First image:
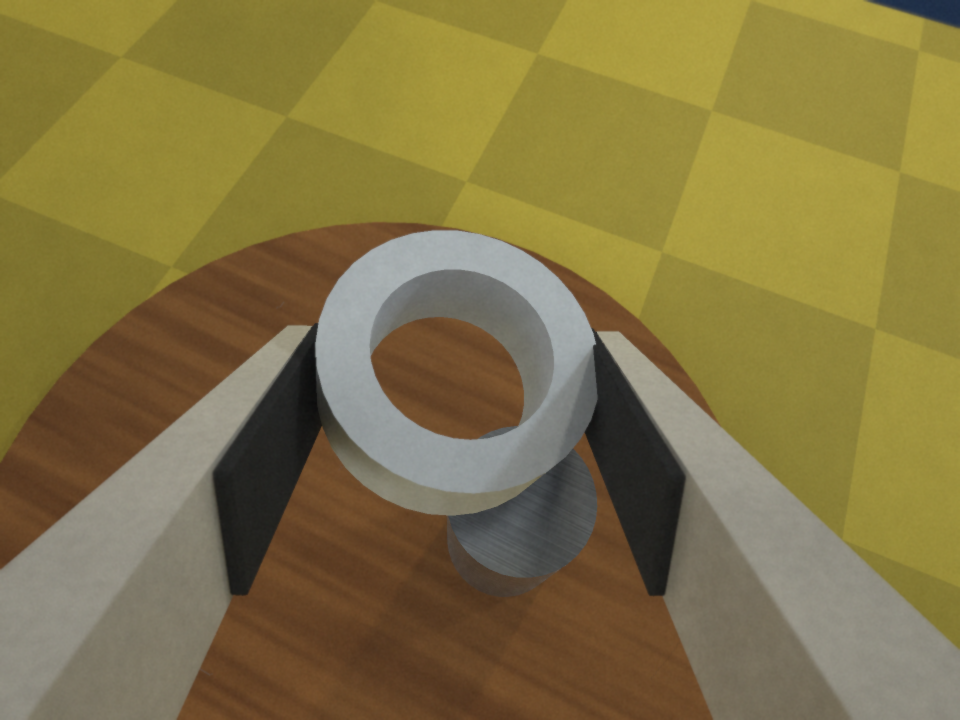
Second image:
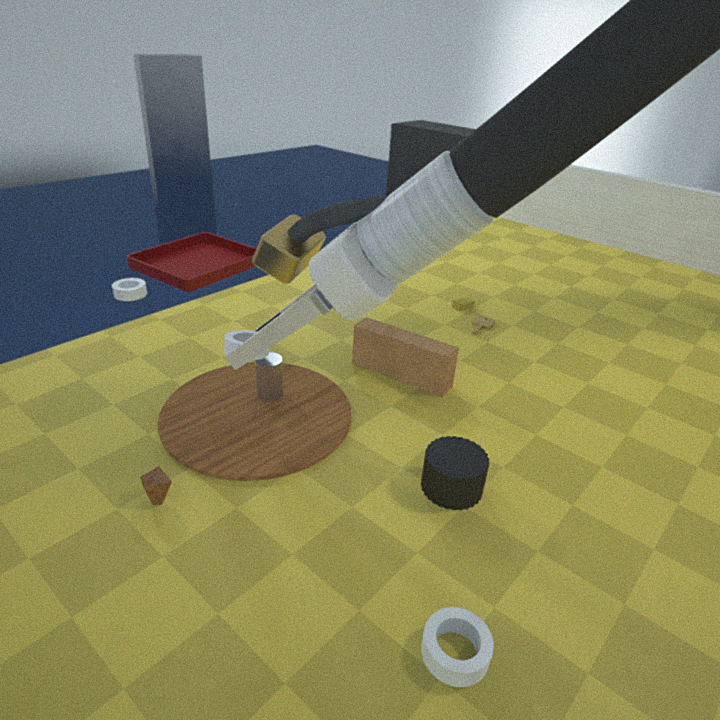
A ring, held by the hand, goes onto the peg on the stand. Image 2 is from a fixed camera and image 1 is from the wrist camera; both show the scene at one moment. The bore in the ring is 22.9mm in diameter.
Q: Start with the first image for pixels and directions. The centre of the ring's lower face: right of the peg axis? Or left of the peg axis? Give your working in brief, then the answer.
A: Lower end at (445, 388), peg at (522, 498)
Gap along the axis ≈ 9.4 mm
Pushed straight on, it lands at (446, 412)
Its miss has a component of 89.0 px left
Scale that way ≈ 6.67 px/mm
Offset = 89.0 / 6.67 = 13.3 mm
Answer: Left

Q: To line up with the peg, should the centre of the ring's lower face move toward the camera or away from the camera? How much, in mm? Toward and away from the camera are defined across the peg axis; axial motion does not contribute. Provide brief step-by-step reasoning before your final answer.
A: The first image: lower end at (445, 388), peg at (522, 498)
The second image: lower end at (246, 352), peg at (268, 359)
Let g be the gap along the axis, d the offset away from the first image's camera, and s the offset to the right in the first image
s ≈ -13.3 mm
In the first image it looks 8.6 mm out along the axis: 0.24 g + 0.93 d + 0.29 s = 8.6
In the second image it looks 6.1 mm out along the axis: 0.86 g + 0.31 d + 0.41 s = 6.1
Solving: g = 9.5 mm, d = 10.9 mm
Answer: Toward, 10.9 mm

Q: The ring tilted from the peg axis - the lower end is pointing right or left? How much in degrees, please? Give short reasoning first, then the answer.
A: Lower end at (445, 388)
10 mm back along its center line: (460, 359)
If it were straight, that would be at (445, 358)
The difference has a component of 14.4 px right
At about 7.93 px/mm, that's 14.4 / 7.93 = 1.8 mm
Its rear end leans asin(1.8 / 10) = 10° that way, so its lower end points left
Answer: Left, 10°

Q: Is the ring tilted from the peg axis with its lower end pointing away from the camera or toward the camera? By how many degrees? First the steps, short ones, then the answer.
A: Lower end at (445, 388)
10 mm back along its center line: (460, 359)
If it were straight, that would be at (445, 358)
The difference has a component of 2.5 px away from the camera
At about 7.22 px/mm, that's 2.5 / 7.22 = 0.3 mm
Its rear end leans asin(0.3 / 10) = 2° that way, so its lower end points toward the camera
Answer: Toward, 2°

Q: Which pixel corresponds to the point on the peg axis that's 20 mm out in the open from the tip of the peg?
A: (540, 460)

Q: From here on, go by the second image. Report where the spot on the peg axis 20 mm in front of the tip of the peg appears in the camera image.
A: (267, 337)

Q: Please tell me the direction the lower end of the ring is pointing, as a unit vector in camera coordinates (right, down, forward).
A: [-0.11, 0.93, 0.36]

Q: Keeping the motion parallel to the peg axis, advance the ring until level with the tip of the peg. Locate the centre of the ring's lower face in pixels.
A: (247, 362)
